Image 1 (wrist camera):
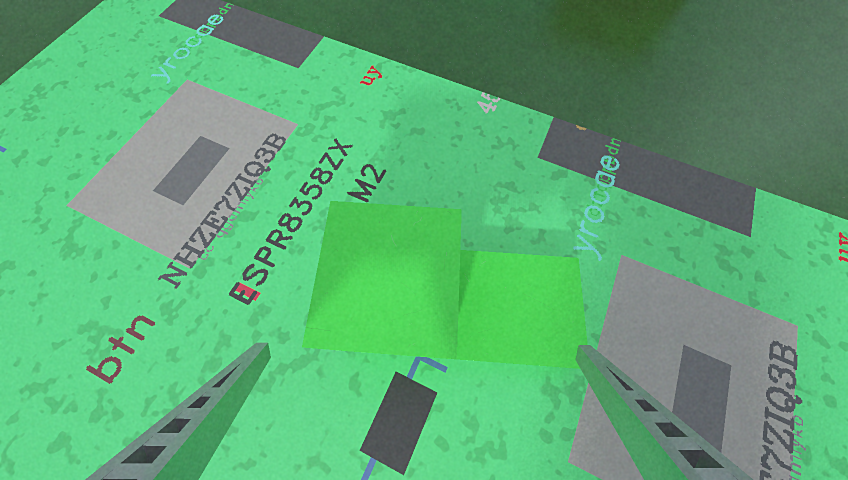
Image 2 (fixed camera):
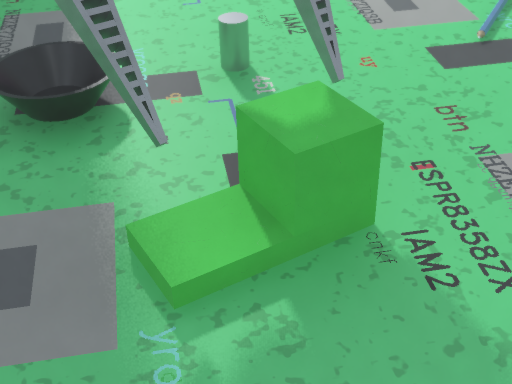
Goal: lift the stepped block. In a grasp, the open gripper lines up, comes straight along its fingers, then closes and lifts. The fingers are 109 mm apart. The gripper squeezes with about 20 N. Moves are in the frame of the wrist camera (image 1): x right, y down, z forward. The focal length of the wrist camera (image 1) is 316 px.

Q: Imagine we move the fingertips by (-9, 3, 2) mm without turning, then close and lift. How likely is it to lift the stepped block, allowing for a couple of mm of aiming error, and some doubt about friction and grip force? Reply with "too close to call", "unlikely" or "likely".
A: too close to call
